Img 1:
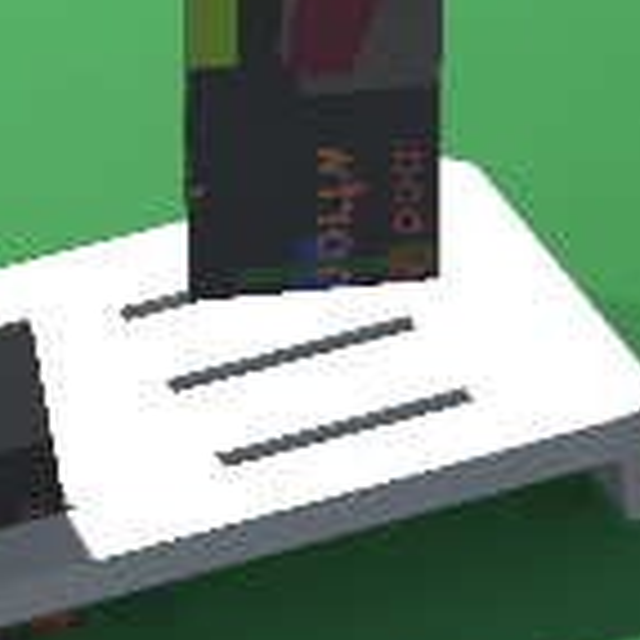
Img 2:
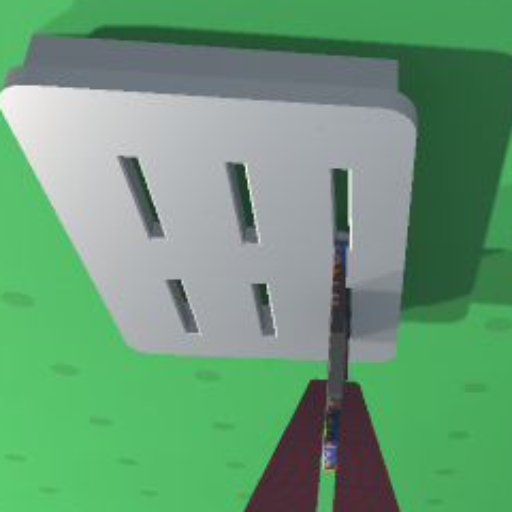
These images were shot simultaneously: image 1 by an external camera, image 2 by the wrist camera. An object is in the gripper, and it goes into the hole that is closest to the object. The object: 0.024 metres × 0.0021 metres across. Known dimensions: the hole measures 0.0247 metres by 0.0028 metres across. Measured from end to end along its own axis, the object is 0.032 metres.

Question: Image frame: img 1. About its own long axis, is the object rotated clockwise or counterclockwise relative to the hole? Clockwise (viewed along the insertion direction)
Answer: clockwise

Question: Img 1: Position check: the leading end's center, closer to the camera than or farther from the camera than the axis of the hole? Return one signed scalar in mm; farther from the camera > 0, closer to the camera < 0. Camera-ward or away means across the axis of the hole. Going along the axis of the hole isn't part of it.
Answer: -0.3

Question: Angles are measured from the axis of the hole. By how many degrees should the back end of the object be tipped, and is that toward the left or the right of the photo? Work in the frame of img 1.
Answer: 9°, toward the left.

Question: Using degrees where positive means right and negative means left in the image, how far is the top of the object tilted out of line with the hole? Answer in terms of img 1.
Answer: 9°

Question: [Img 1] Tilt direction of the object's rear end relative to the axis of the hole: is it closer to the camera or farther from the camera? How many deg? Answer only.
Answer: 1 degree farther
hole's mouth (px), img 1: [347, 426]
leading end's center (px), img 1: [312, 287]
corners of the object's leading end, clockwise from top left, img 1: [185, 294], [434, 271], [439, 280], [189, 303]
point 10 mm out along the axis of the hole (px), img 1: [332, 332]
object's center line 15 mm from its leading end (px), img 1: [313, 140]
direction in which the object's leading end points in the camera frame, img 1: [-0.01, 0.92, 0.40]
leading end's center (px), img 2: [338, 283]
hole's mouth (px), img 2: [341, 212]
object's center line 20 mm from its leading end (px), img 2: [334, 374]
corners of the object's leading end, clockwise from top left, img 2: [335, 238], [347, 239], [340, 323], [329, 323]
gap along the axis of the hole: 15.1 mm
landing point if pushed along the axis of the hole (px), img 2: [342, 216]
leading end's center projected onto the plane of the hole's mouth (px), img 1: [336, 430]
